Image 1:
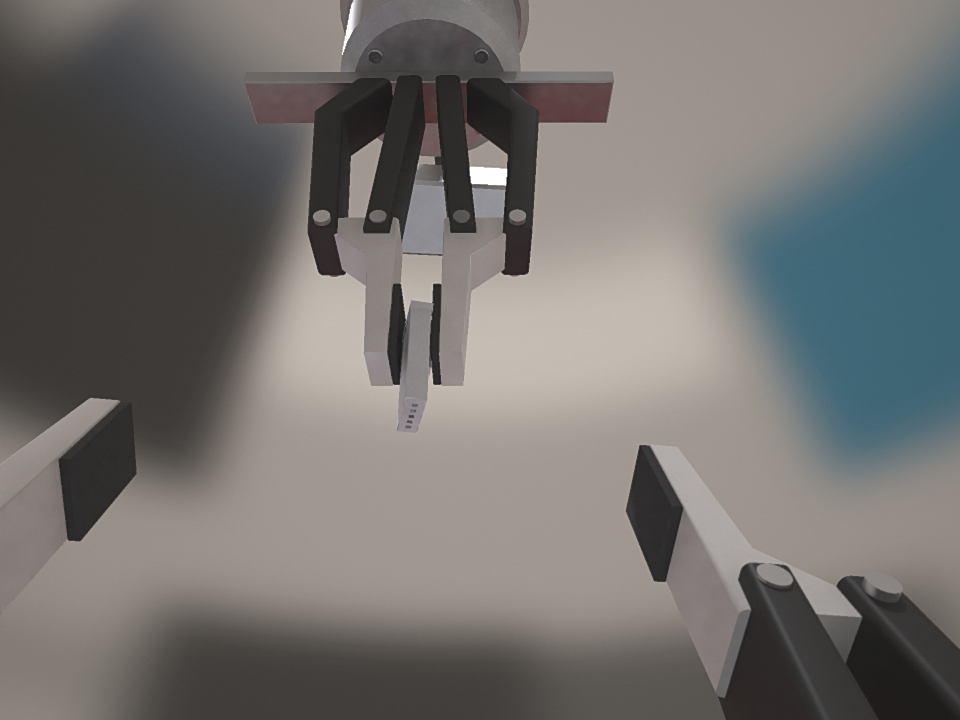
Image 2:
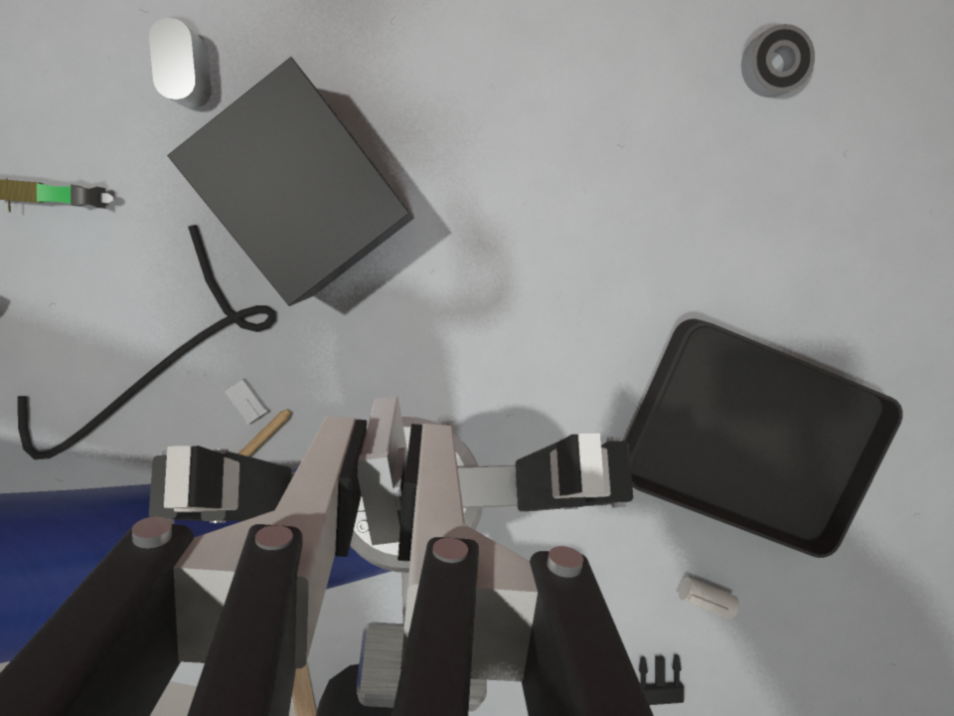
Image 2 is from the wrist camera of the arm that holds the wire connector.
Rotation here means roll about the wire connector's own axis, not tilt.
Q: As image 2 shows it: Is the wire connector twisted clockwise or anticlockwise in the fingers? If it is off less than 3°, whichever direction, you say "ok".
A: Anticlockwise
